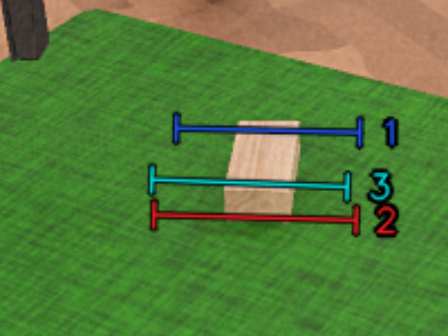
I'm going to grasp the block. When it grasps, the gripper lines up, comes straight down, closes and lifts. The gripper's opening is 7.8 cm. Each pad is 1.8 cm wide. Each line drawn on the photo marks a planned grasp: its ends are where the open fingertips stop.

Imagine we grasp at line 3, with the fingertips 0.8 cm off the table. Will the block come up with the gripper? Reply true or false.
true
